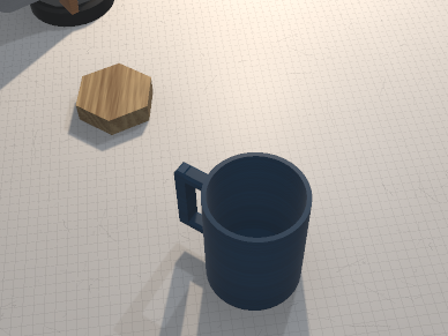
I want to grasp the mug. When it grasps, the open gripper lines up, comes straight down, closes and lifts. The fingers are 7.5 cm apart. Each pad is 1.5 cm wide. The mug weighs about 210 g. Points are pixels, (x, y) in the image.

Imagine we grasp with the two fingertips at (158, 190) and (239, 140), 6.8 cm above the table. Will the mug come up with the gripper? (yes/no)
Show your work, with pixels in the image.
Way in: clear.
The fingers overlap it by 1.5 cm from their tips.
Width at the pads: 1.2 cm
Once gripped, the pads press on it head-on.
Weight: about 210 g
Center of mass: (247, 234), 5.6 cm horizontally from the middle of where it's gripped
The pads can hold that.
Answer: yes
